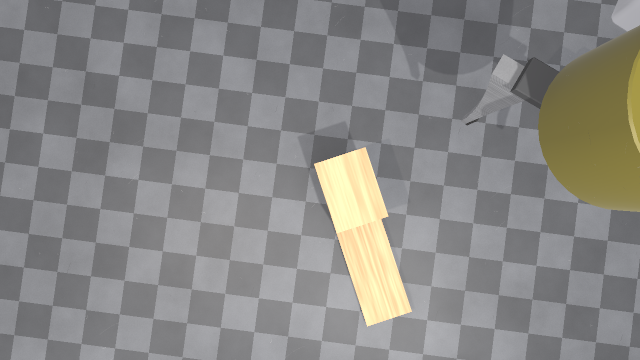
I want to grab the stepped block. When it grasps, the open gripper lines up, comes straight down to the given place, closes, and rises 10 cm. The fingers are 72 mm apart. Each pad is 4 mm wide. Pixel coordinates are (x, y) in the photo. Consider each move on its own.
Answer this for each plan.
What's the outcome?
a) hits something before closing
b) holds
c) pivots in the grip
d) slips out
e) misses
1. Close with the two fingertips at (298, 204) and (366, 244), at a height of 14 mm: d
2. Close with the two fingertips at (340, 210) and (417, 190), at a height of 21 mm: a
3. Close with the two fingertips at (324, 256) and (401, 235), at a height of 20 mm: e
